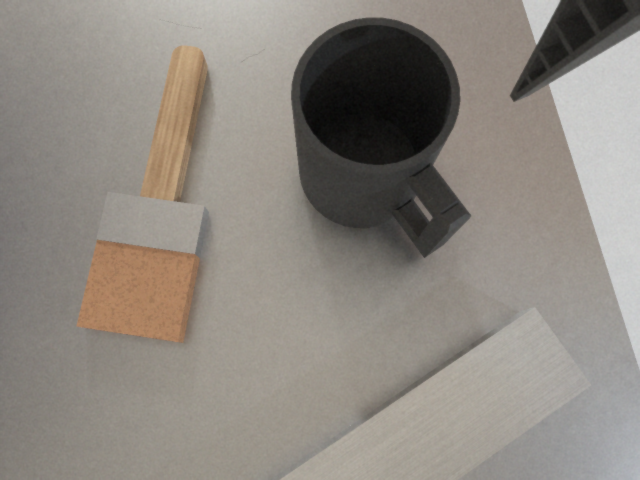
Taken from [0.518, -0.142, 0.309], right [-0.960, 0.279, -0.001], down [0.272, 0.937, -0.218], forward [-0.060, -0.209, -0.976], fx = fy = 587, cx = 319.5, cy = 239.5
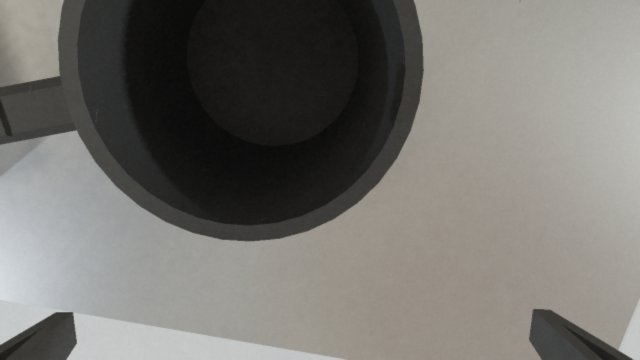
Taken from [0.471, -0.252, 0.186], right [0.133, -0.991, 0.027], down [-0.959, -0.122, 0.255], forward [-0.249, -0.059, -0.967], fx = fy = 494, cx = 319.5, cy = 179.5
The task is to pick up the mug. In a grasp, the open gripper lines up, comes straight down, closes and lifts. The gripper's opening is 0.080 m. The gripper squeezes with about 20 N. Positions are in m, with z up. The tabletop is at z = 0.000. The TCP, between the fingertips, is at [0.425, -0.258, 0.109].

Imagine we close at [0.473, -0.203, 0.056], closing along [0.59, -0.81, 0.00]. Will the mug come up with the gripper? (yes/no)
no
